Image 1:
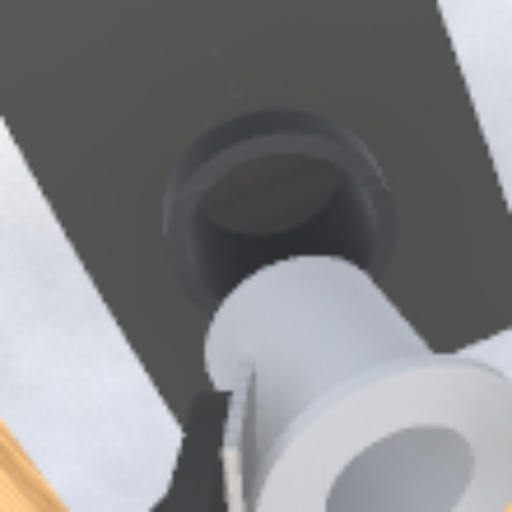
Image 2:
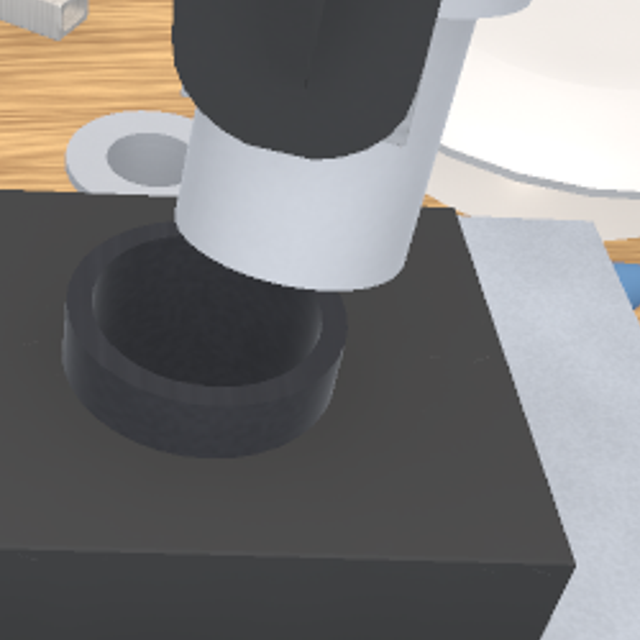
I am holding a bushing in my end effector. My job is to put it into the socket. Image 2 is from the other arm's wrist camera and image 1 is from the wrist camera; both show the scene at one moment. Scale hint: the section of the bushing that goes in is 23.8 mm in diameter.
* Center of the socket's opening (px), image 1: (283, 238)
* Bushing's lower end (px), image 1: (296, 337)
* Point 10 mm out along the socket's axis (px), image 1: (293, 278)
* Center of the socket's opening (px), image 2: (206, 306)
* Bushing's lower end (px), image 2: (289, 233)
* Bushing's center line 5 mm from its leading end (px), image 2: (300, 189)
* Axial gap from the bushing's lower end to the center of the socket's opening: 12.6 mm
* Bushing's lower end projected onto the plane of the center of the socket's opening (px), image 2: (270, 325)
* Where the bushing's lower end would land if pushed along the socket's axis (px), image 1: (282, 284)
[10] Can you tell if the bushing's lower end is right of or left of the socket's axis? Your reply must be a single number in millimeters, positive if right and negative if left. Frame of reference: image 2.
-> +7.2
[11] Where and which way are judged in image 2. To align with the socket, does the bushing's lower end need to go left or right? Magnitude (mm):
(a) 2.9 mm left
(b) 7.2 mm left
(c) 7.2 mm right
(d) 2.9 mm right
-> b
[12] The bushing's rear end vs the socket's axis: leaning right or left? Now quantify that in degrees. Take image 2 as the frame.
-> Right, 2.3 deg
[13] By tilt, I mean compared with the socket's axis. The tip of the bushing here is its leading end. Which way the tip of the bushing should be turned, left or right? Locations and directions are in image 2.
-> It should be turned to the right.
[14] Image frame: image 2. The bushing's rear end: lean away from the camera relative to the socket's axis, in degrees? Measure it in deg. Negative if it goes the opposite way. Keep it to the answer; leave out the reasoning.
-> +12.4
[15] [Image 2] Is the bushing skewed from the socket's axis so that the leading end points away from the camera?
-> No
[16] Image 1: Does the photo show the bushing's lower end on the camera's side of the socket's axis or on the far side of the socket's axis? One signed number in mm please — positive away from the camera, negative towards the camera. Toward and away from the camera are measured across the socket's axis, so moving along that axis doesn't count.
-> +7.1
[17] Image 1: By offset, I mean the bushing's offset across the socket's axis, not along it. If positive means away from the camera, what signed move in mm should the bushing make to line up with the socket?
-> -7.1 mm
